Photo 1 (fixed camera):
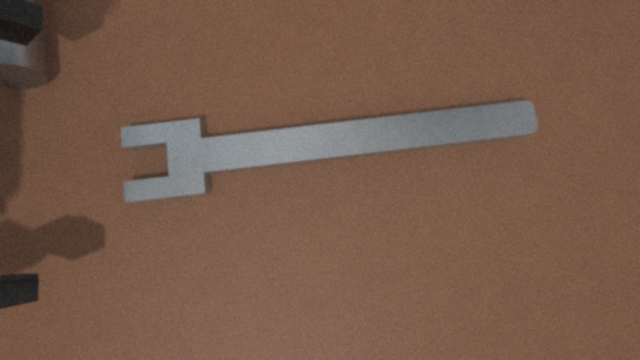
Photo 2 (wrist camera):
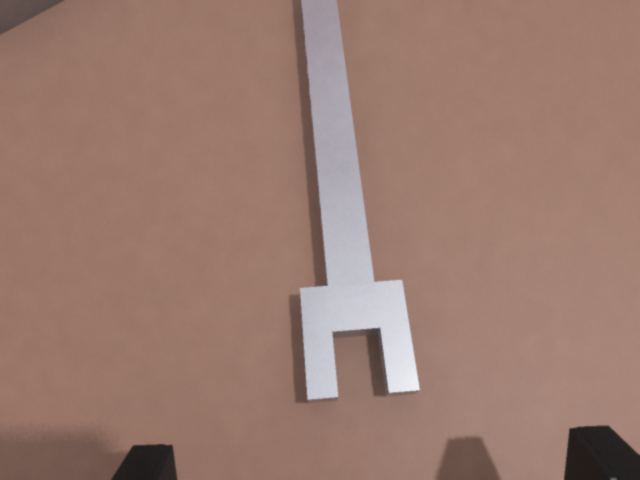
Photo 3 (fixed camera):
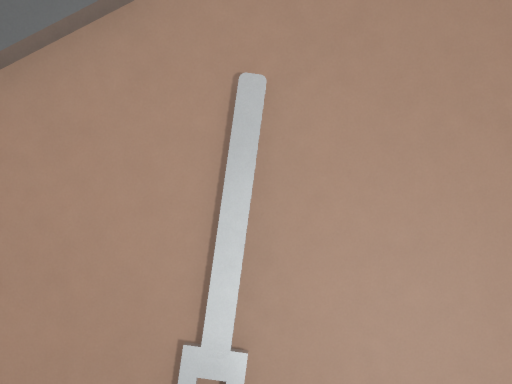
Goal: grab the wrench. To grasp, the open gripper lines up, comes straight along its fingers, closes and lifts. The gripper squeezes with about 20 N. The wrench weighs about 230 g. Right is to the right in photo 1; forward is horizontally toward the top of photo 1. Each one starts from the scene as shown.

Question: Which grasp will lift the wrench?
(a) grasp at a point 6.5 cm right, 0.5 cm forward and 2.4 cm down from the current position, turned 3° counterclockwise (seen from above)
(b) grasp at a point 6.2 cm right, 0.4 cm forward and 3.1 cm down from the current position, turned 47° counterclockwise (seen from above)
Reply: (a)

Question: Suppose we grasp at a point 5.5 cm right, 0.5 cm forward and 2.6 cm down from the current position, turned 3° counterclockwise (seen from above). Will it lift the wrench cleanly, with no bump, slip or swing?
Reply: Yes

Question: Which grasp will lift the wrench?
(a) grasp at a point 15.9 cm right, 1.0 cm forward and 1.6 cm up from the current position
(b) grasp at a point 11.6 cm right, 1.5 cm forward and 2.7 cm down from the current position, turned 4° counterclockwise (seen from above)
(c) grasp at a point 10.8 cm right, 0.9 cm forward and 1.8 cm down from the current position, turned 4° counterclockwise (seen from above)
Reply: (b)

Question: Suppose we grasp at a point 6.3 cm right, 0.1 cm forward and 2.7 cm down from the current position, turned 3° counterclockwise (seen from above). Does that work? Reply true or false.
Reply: true

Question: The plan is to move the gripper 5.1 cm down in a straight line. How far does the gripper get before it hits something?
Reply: About 2.2 cm

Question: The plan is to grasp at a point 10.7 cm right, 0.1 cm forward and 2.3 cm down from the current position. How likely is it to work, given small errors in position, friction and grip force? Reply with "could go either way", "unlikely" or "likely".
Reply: could go either way

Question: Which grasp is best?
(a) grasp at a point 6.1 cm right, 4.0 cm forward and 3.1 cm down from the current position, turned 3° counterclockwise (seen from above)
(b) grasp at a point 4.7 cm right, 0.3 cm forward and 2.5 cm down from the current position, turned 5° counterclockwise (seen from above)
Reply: (b)

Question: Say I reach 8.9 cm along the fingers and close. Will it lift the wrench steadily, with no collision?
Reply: No.
